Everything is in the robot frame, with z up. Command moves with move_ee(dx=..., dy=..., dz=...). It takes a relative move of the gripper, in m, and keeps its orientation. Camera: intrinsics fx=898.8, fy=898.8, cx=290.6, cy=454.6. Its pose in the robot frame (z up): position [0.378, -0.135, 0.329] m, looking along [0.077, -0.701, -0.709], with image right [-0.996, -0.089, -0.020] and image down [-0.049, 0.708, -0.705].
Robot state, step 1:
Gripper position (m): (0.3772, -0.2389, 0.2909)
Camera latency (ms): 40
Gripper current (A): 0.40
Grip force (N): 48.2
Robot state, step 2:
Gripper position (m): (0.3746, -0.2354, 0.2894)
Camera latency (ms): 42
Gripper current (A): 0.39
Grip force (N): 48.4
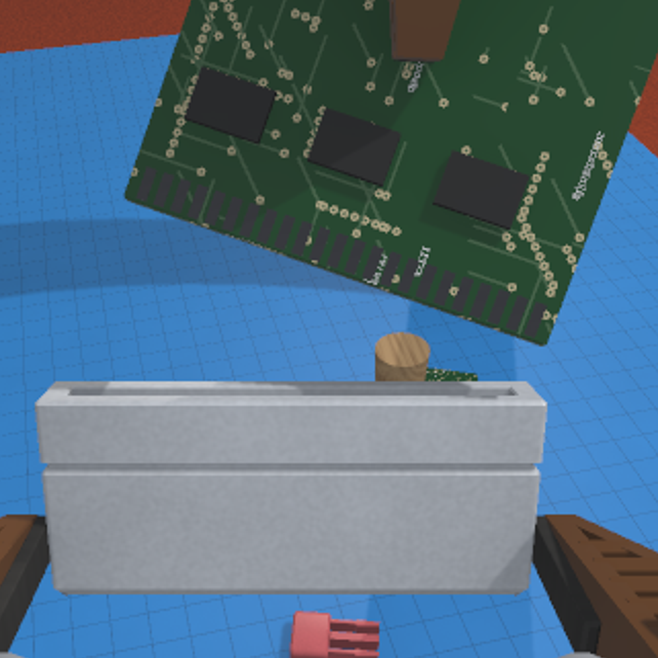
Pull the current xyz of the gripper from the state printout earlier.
(0.3746, -0.2354, 0.2894)
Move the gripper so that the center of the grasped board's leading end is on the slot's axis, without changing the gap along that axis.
move_ee(dx=0.0042, dy=0.0006, dz=0.0002)
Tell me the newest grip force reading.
48.4 N
